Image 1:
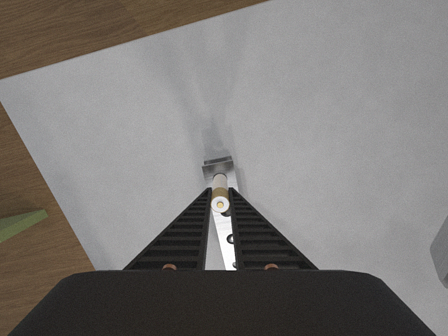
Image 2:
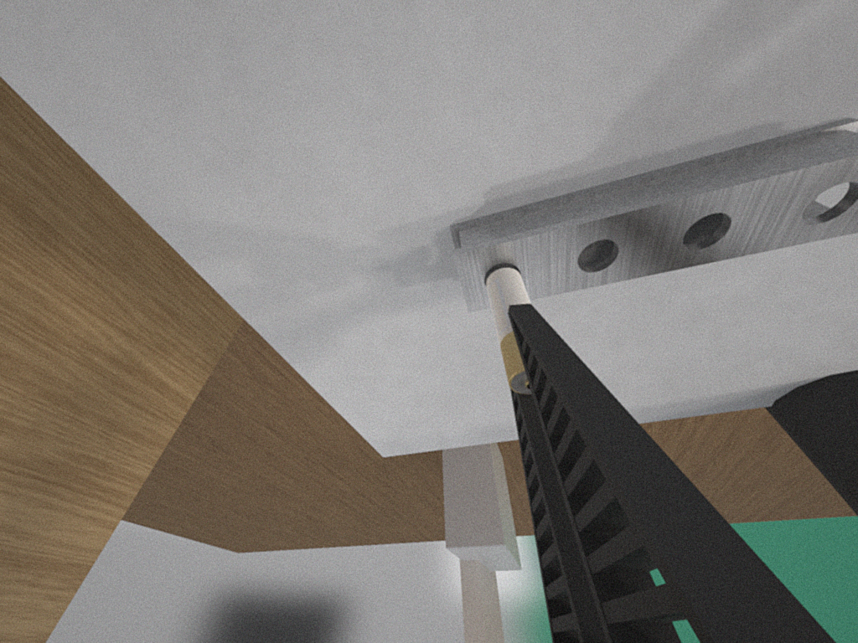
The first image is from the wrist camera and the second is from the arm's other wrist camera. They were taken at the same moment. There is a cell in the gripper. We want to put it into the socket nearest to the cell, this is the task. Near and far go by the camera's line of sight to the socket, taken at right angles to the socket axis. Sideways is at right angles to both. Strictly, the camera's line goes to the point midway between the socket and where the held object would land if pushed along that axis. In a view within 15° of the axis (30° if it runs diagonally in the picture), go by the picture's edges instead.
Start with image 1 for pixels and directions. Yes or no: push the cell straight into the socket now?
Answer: Yes. It's lined up and straight, so push it straight in.
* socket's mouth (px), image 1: (220,179)
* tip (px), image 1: (220,180)
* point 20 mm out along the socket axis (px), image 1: (220,187)
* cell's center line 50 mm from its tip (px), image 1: (220,204)
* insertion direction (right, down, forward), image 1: [0.00, -0.27, 0.96]
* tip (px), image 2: (503,281)
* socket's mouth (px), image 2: (502,278)
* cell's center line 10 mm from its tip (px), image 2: (508,296)
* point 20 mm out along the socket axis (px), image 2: (511,309)
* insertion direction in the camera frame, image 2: [0.02, -0.69, 0.72]
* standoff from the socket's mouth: 2.5 mm
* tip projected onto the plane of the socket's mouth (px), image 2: (502,278)
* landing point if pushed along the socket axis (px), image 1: (220,179)
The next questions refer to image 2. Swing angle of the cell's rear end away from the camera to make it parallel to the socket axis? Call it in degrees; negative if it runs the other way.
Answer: 0
